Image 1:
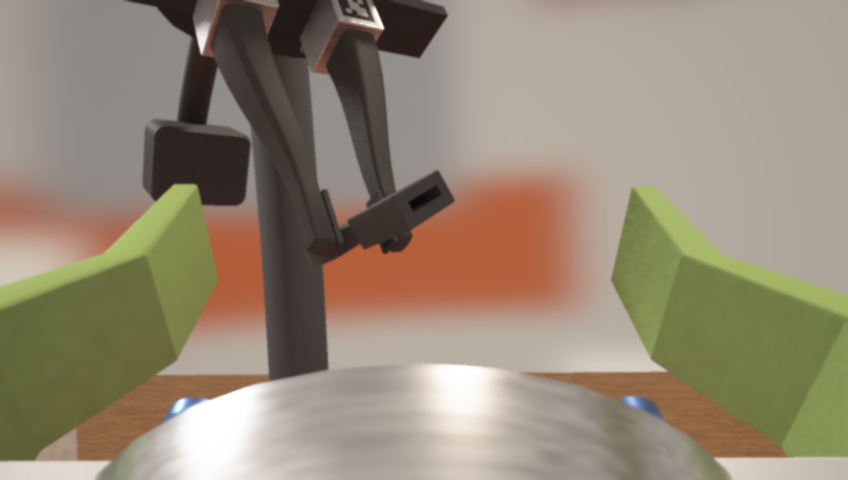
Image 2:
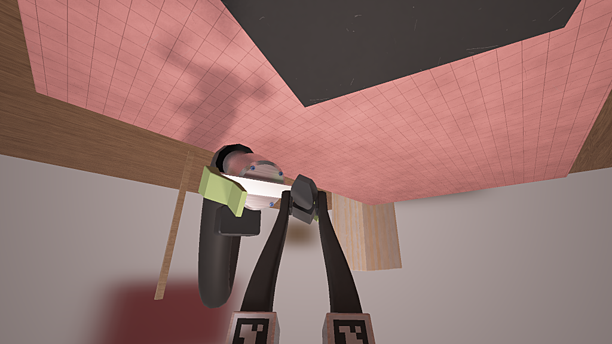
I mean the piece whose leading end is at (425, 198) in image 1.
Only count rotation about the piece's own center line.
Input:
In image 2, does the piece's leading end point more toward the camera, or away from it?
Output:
Away
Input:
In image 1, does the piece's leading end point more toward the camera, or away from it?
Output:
Toward
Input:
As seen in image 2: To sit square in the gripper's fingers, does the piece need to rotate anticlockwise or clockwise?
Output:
Anticlockwise
